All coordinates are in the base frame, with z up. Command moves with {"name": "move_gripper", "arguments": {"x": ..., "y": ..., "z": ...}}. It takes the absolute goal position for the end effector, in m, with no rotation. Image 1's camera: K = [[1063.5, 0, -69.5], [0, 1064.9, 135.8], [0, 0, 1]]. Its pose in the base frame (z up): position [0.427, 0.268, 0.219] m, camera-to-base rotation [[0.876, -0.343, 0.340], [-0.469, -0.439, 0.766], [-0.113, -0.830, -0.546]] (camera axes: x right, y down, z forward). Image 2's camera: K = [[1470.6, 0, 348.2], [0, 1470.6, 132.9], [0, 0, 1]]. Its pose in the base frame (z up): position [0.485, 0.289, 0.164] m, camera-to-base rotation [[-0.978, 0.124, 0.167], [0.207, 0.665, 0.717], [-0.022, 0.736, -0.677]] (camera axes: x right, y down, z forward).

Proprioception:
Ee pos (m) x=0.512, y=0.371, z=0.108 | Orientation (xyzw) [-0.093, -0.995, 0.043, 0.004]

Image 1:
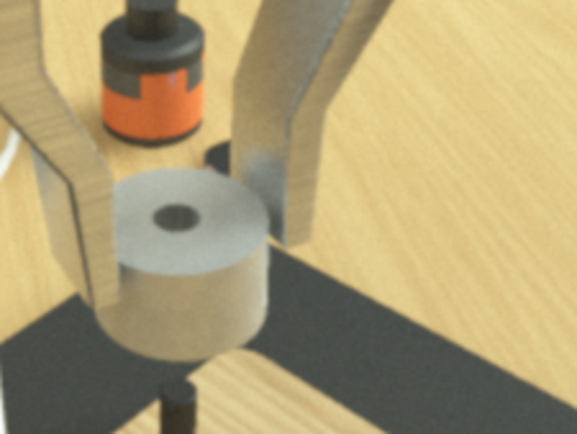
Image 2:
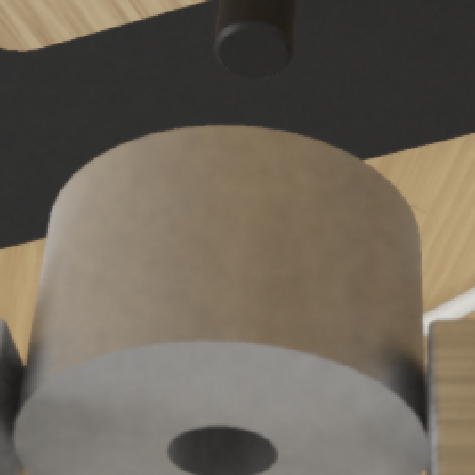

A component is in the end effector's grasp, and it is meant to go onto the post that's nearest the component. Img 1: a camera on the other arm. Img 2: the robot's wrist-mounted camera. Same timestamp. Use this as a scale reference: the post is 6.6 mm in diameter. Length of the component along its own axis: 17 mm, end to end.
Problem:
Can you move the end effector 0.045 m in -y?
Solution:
{"name": "move_gripper", "arguments": {"x": 0.512, "y": 0.326, "z": 0.108}}
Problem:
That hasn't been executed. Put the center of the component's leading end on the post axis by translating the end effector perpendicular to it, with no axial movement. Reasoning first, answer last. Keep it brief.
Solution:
Now at x=0.512, y=0.371, z=0.108
Move by x=0.000, y=-0.001, z=0.000
x: 0.512 + 0.000 = 0.512
y: 0.371 - 0.001 = 0.370
z: 0.108 + 0.000 = 0.108
Answer: {"name": "move_gripper", "arguments": {"x": 0.512, "y": 0.370, "z": 0.108}}
